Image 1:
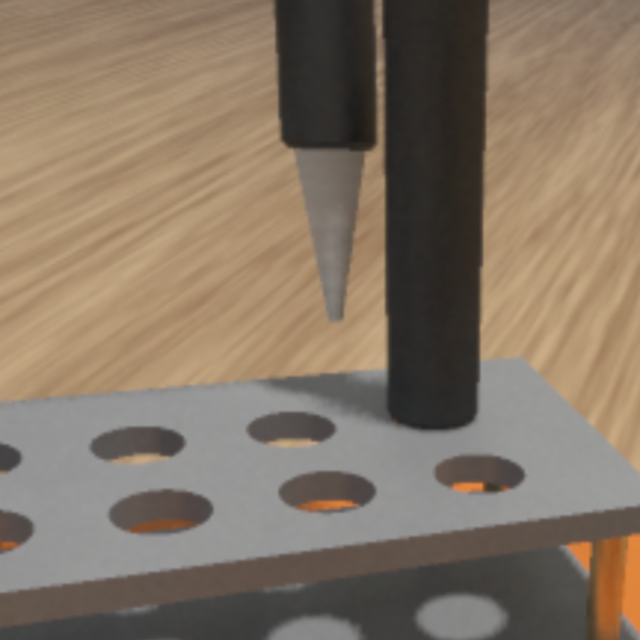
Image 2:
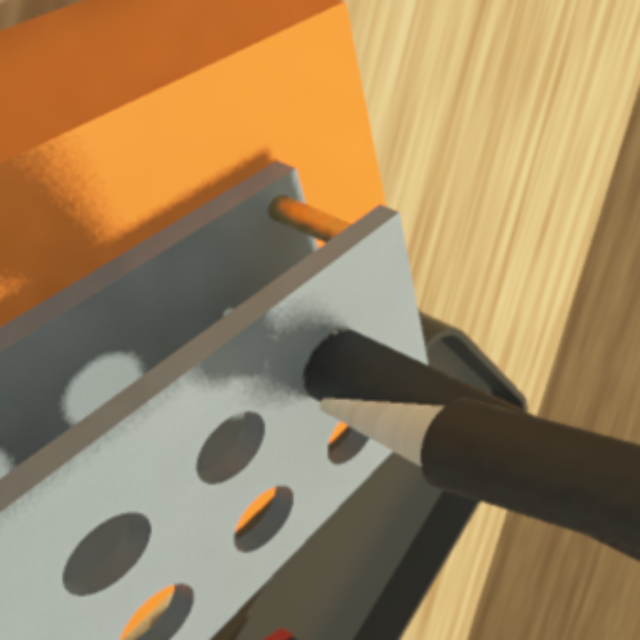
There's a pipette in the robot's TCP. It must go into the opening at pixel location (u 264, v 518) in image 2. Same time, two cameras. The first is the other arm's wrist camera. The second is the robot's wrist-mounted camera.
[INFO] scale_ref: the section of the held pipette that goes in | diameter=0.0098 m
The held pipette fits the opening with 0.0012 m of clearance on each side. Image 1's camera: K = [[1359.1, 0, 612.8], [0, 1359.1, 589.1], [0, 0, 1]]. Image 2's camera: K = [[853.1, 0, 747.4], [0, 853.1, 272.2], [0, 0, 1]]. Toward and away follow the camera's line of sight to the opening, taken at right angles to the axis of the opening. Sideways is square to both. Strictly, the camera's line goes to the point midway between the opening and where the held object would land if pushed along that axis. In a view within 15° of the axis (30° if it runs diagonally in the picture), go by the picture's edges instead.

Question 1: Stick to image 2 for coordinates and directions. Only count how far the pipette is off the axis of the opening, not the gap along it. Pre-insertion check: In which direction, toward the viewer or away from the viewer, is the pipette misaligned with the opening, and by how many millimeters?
Toward the viewer, 23.9 mm
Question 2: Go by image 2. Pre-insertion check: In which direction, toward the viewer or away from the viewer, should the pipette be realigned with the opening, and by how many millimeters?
Away from the viewer, 23.9 mm
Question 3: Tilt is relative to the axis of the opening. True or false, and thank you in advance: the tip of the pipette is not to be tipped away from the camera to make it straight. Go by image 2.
True
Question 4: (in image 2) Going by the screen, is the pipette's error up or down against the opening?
The error is up on the screen.
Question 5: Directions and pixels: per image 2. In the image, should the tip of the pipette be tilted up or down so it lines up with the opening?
up
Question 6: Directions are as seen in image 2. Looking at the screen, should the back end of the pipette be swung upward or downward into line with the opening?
downward
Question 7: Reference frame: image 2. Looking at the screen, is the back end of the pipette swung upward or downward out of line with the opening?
upward
